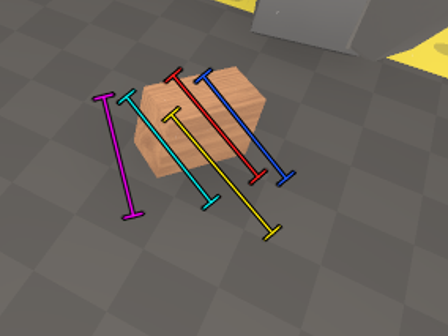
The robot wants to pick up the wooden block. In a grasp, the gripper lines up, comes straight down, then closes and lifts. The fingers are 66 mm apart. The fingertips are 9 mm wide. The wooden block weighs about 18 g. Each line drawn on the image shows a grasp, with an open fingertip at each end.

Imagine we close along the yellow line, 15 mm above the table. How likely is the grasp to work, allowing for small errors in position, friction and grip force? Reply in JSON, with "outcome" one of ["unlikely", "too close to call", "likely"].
{"outcome": "unlikely"}
